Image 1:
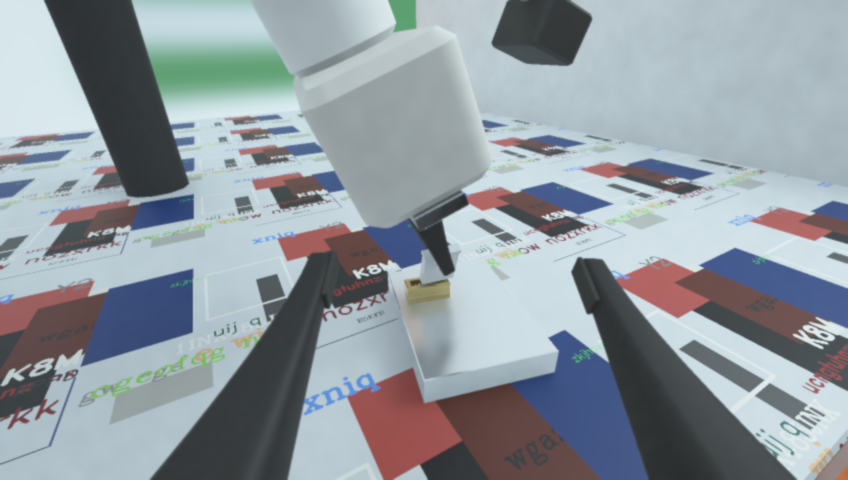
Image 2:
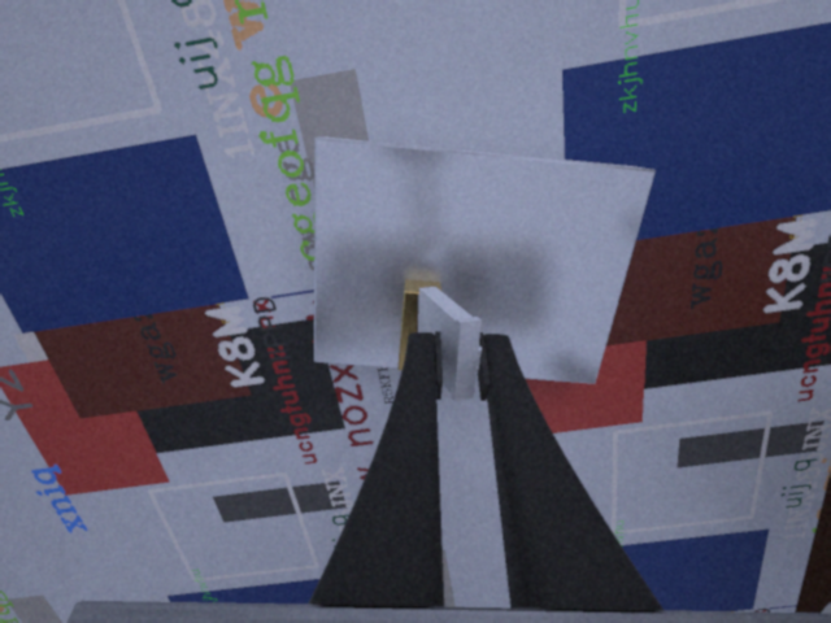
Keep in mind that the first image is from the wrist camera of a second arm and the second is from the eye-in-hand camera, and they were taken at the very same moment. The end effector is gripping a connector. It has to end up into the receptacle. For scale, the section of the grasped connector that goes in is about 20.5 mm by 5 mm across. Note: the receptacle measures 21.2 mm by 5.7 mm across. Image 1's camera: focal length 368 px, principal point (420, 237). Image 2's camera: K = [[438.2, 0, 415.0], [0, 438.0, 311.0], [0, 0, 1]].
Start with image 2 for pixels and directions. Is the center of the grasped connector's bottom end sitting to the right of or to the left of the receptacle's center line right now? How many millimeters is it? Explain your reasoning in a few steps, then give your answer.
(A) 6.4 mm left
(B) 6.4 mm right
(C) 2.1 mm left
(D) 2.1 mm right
Leading end at (425, 319), receptacle at (419, 334)
Gap along the axis ≈ 1.8 mm
Pushed straight in, it lands at (425, 317)
Its miss has a component of 6.9 px to the right
Scale that way ≈ 3.31 px/mm
Offset = 6.9 / 3.31 = 2.1 mm
So: D

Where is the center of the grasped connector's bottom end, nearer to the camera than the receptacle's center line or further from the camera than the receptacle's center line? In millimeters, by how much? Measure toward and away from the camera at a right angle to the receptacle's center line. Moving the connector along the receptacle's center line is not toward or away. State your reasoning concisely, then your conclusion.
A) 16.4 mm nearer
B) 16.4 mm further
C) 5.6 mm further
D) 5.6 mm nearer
Image 2: leading end at (425, 319), receptacle at (419, 334)
Image 1: leading end at (436, 278), receptacle at (426, 280)
Let g be the gap along the axis, d the offset away from image 2's camera, and s the offset to the right in image 2
s ≈ 2.1 mm
In image 2 it looks -4.3 mm out along the axis: 0.43 g + 0.9 d - 0.02 s = -4.3
In image 1 it looks 1.6 mm out along the axis: 0.83 g - 0.21 d - 0.52 s = 1.6
Solving: g = 1.8 mm, d = -5.6 mm
So: D

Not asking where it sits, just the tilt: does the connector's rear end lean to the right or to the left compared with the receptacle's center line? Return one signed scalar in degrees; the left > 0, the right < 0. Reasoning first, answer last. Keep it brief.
Leading end at (425, 319)
20 mm back along its center line: (455, 350)
If it were straight, that would be at (427, 350)
The difference has a component of 28.6 px to the right
At about 3.91 px/mm, that's 28.6 / 3.91 = 7.3 mm
Its rear end leans asin(7.3 / 20) = 21° that way, so its leading end points to the left
So: -21

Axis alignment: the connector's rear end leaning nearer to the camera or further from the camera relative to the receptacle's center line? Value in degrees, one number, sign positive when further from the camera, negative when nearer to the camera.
2

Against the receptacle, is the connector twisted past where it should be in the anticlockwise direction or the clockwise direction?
anticlockwise

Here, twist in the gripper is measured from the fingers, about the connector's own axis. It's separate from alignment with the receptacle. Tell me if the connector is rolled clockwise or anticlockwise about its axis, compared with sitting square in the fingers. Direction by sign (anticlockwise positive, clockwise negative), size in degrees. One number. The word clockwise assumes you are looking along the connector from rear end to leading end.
0

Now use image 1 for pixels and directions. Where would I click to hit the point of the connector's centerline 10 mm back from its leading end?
(438, 268)

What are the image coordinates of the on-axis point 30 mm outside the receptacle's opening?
(426, 237)

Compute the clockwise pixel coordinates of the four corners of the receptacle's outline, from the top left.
(409, 281), (441, 275), (444, 280), (411, 286)

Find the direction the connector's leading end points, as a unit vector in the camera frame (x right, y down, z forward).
[-0.08, 0.67, 0.74]

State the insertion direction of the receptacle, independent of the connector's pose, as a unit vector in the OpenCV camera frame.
[0.02, 0.89, 0.46]

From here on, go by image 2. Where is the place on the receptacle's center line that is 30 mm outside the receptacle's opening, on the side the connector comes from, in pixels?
(419, 387)

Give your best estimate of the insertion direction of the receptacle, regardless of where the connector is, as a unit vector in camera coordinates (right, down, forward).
[0.00, -0.38, 0.93]

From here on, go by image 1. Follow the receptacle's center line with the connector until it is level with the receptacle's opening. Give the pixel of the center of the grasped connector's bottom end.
(436, 280)

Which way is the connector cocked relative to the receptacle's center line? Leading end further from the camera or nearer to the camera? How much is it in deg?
21 degrees further

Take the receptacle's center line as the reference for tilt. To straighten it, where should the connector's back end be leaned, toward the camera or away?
It should be leaned away from the camera.
